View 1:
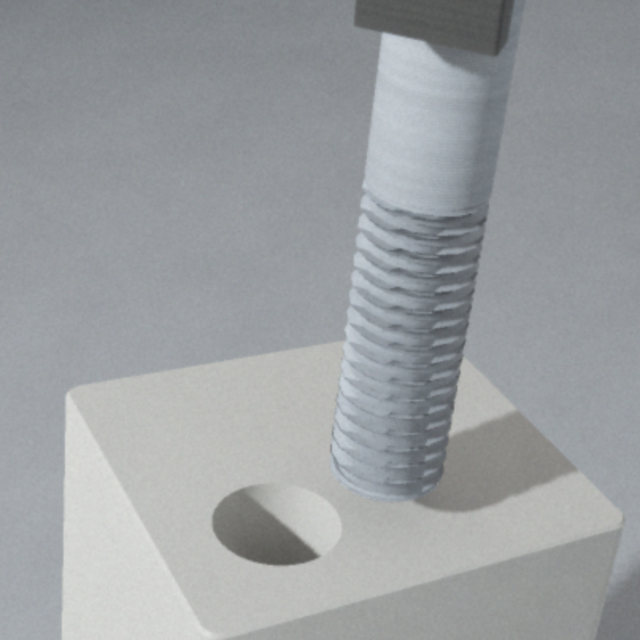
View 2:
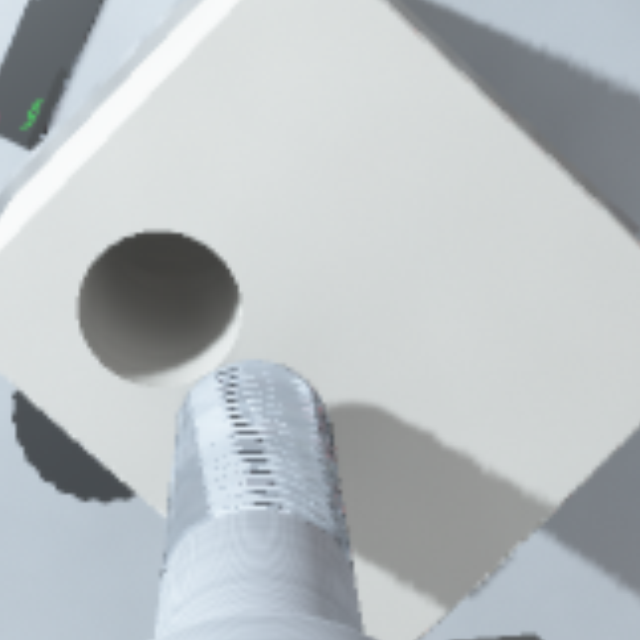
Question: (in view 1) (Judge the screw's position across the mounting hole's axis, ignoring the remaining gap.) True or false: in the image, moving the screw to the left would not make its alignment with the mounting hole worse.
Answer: True
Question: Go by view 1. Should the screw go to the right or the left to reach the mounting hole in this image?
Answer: The left
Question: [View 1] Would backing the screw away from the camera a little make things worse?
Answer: Yes
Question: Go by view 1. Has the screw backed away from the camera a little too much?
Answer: Yes
